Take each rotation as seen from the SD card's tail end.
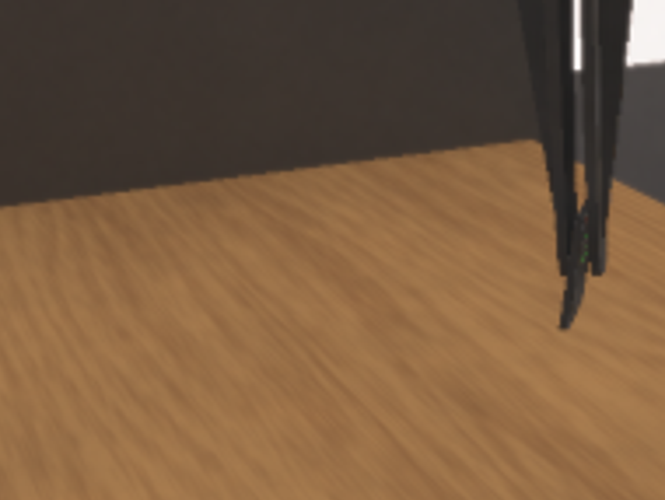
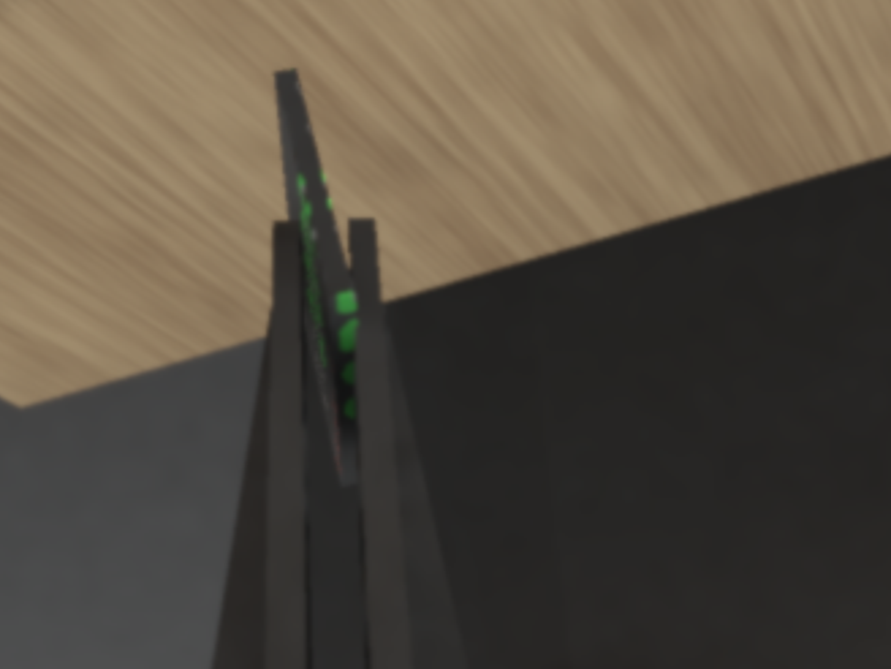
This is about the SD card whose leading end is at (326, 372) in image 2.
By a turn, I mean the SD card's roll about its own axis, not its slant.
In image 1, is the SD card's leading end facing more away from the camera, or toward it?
Toward
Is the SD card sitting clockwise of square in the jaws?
No
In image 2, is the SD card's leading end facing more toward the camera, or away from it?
Away
